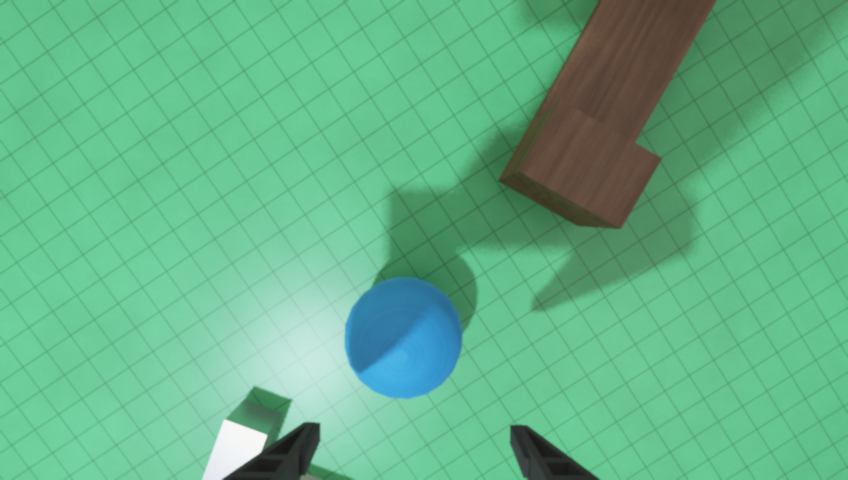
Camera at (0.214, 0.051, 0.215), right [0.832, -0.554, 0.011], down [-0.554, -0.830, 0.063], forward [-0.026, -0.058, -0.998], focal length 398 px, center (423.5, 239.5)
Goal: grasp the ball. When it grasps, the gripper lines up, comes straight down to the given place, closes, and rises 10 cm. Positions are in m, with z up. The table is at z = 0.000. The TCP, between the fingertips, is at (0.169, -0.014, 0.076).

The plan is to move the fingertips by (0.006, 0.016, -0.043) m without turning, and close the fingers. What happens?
It's held firmly, and lifts cleanly.

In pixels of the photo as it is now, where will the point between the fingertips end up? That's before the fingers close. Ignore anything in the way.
(408, 348)

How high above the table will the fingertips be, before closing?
0.034 m
